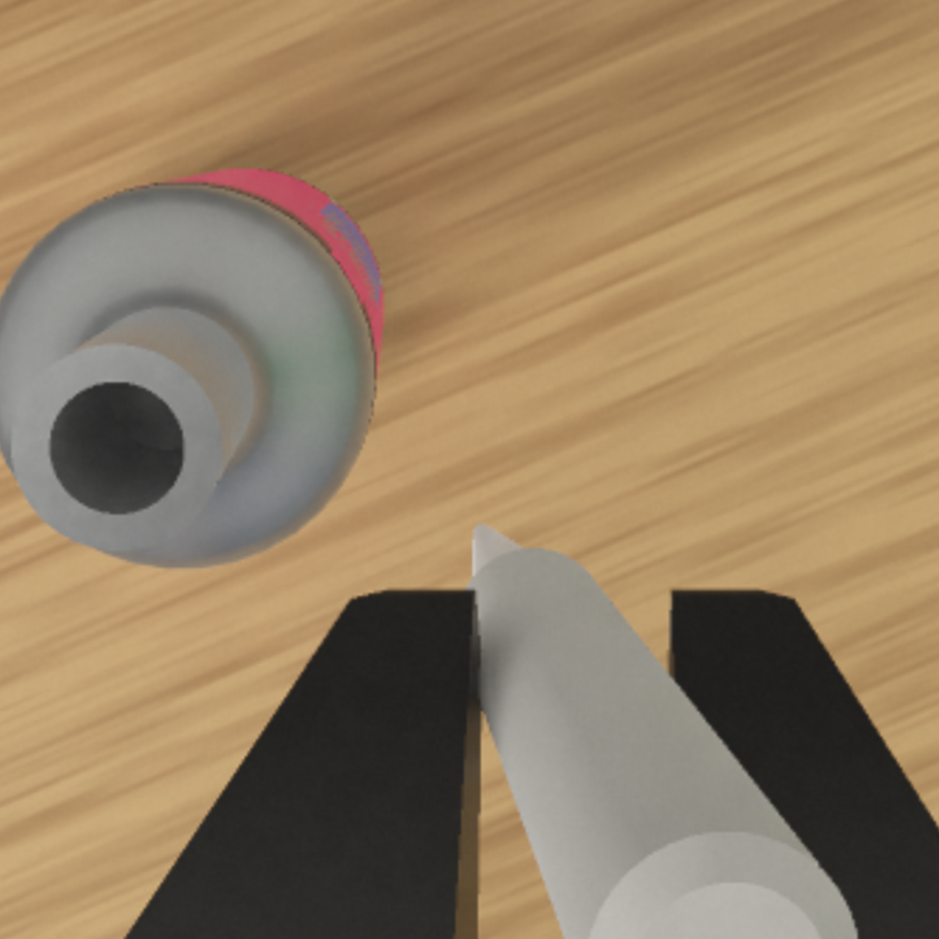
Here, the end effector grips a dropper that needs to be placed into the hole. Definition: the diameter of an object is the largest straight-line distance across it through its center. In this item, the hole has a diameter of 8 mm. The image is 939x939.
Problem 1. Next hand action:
Tilt the dropper's tail end 2.3 degrees left, pivoting on its tip. Move the dropper 21.6 mm left and 4.2 mm up in the image. Then slide it straight in.

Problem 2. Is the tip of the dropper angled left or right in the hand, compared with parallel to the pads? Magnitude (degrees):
7.0 degrees left

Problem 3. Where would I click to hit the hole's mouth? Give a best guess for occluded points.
(117, 448)

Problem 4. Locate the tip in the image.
(482, 532)

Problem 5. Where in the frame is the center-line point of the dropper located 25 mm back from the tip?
(518, 598)

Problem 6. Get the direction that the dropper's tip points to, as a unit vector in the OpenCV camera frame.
[-0.12, -0.11, 0.99]

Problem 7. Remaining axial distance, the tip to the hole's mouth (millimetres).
Can't tell exactly when looking along the axis: roughly 3 to 20 mm. A look from the side would settle it.

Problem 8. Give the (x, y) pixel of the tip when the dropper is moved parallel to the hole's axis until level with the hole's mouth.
(478, 513)

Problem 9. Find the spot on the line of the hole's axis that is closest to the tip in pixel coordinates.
(102, 464)

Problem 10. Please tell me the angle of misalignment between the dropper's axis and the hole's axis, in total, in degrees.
2.9
